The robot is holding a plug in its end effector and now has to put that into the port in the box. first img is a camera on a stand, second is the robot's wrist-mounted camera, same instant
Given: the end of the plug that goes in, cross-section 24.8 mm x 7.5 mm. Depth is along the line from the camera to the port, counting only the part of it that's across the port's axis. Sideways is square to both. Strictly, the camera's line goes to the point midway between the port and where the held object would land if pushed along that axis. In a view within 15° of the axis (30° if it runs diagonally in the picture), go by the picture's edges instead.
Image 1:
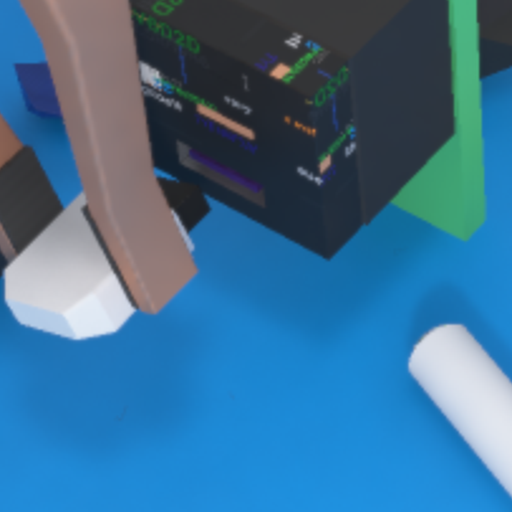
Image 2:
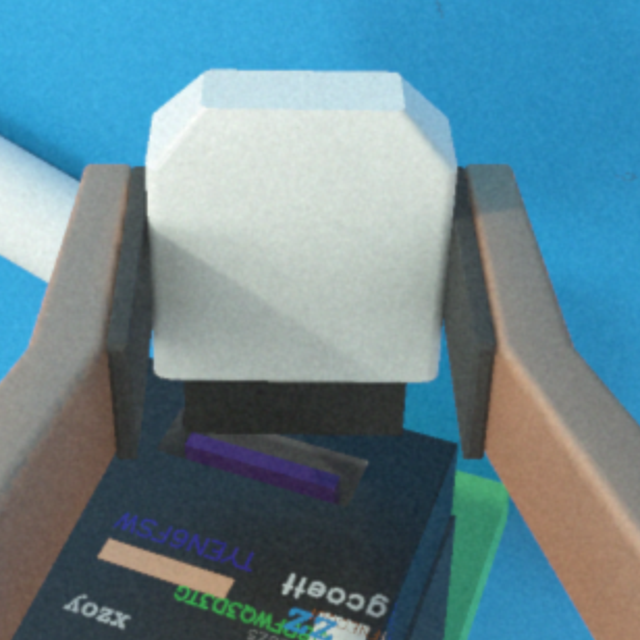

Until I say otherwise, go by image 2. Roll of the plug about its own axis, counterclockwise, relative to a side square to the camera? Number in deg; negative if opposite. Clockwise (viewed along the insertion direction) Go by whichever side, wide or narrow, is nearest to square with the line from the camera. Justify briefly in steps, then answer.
Across its tip, its midline runs from (187, 412) to (400, 414)
Square to the camera, that would run from (187, 410) to (400, 416)
So it's rolled about 1° counterclockwise
Answer: 1
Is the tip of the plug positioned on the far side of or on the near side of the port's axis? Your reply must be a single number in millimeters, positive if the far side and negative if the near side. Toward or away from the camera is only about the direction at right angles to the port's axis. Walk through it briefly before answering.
Image 2: tip at (293, 413), port at (261, 455)
Image 1: tip at (168, 188), port at (220, 174)
Let g be the gap along the axis, d the offset away from image 2's camera, and s the offset to the right in image 2
s ≈ 3.9 mm
In image 2 it looks 4.7 mm out along the axis: 0.69 g + 0.73 d - 0.01 s = 4.7
In image 1 it looks -6.0 mm across the axis (down is positive): 0.81 d - 0.58 s = -6.0
Solving: g = 11.8 mm, d = -4.6 mm
Answer: -4.6
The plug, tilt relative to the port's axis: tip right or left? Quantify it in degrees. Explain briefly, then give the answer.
Tip at (293, 413)
30 mm back along its center line: (299, 199)
If it were straight, that would be at (295, 206)
The difference has a component of 4.6 px right
At about 9.54 px/mm, that's 4.6 / 9.54 = 0.5 mm
Its tail end leans asin(0.5 / 30) = 1° that way, so its tip points left
Answer: left, 1°
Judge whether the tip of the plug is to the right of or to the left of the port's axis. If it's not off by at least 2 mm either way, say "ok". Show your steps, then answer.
Tip at (293, 413), port at (261, 455)
Gap along the axis ≈ 11.8 mm
Pushed straight in, it lands at (293, 483)
Its miss has a component of 31.7 px right
Scale that way ≈ 8.2 px/mm
Offset = 31.7 / 8.2 = 3.9 mm
Answer: right
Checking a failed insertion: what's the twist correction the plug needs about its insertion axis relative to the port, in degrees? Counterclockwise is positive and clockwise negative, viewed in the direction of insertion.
-21°
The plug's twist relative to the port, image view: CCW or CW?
CCW
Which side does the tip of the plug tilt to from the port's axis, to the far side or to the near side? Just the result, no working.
near side
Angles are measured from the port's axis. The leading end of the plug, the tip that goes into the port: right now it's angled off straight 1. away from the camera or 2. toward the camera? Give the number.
2
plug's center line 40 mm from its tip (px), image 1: (51, 308)
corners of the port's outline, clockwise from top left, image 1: (176, 139), (262, 185), (265, 208), (180, 162)
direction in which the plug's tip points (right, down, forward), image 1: [0.54, -0.63, 0.56]
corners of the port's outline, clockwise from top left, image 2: (182, 407), (368, 461), (347, 507), (155, 449)
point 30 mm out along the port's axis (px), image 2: (259, 266)
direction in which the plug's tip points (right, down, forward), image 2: [-0.02, 0.86, 0.52]
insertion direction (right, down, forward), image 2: [0.00, 0.83, 0.55]
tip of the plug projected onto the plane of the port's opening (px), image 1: (201, 156)
